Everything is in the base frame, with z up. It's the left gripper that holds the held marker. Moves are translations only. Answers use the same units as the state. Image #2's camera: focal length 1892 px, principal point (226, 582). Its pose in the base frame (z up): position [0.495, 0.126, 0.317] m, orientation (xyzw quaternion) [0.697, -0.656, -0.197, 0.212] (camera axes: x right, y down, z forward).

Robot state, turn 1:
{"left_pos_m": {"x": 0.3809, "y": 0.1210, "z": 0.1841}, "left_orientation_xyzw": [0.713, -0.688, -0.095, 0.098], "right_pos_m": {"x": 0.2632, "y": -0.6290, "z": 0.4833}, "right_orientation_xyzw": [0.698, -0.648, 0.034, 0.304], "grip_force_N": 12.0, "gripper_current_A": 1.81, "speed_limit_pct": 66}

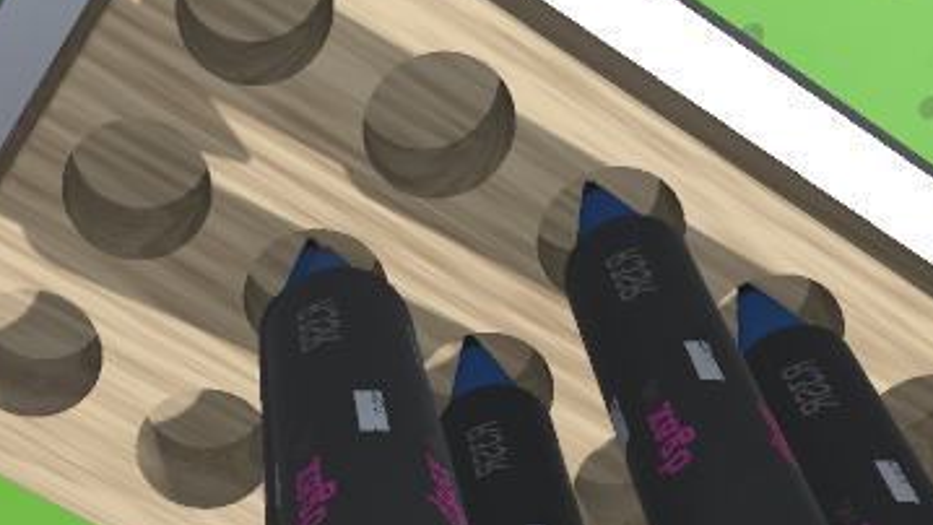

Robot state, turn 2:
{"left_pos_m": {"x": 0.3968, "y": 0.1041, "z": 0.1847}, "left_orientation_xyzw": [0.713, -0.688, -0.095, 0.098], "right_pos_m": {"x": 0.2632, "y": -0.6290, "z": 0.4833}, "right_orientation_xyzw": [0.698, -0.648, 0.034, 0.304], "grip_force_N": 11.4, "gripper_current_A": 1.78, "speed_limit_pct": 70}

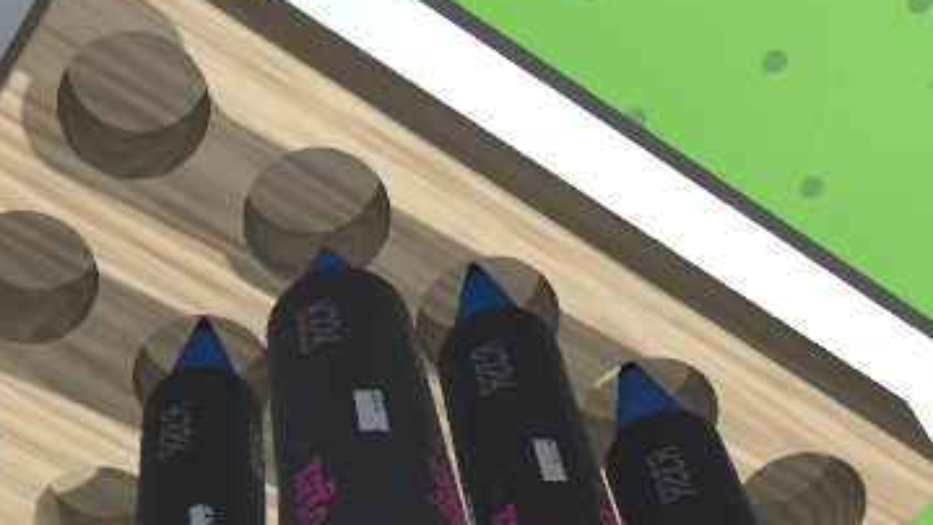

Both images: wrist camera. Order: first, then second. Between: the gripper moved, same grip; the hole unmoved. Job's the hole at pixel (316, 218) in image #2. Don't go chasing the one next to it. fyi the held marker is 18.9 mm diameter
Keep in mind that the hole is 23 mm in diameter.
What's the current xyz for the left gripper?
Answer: {"x": 0.3968, "y": 0.1041, "z": 0.1847}

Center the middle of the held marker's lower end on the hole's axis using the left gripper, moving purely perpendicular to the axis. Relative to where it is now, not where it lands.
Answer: {"x": -0.0040, "y": -0.0001, "z": 0.0000}
